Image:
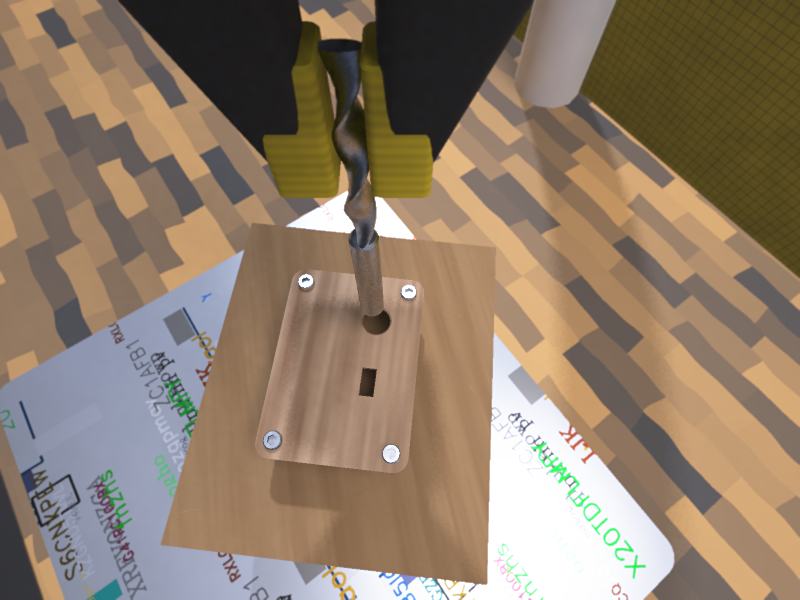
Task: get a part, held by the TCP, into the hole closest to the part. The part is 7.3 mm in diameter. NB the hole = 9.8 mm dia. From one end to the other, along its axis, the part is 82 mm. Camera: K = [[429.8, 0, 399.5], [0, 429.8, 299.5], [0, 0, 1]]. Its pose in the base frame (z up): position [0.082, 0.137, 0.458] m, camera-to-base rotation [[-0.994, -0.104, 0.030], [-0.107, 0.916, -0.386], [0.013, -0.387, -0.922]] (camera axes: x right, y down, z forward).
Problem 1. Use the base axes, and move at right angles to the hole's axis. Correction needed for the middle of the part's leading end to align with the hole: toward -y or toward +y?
-y
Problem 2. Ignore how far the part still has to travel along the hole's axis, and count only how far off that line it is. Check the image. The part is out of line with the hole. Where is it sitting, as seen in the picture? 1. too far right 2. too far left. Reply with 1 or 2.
2
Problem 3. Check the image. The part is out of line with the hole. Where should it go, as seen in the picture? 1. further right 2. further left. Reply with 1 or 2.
1
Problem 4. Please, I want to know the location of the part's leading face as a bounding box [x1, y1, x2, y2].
[363, 298, 381, 315]
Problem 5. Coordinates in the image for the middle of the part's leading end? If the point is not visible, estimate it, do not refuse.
(372, 306)
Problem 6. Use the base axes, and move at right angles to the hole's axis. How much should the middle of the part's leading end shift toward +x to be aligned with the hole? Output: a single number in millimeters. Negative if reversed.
0
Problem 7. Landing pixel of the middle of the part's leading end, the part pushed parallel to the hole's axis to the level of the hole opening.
(374, 325)
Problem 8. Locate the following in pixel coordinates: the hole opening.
(376, 320)
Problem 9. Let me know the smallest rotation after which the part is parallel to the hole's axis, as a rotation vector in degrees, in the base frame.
[-5, -1, 0]
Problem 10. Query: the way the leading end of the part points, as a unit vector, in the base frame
[-0.02, 0.08, -1.00]
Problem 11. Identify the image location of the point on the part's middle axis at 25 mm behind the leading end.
(366, 263)
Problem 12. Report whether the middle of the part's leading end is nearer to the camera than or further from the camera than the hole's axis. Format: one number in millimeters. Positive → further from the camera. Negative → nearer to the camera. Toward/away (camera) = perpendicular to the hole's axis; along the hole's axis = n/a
-2
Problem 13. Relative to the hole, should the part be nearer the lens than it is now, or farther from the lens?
Farther
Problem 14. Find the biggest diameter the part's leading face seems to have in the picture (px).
19
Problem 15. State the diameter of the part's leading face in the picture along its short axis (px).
17
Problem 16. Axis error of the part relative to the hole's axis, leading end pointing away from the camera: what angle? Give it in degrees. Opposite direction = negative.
-5
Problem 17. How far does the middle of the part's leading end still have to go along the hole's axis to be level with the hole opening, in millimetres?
17 mm
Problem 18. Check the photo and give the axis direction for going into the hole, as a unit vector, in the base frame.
[0.00, 0.00, -1.00]
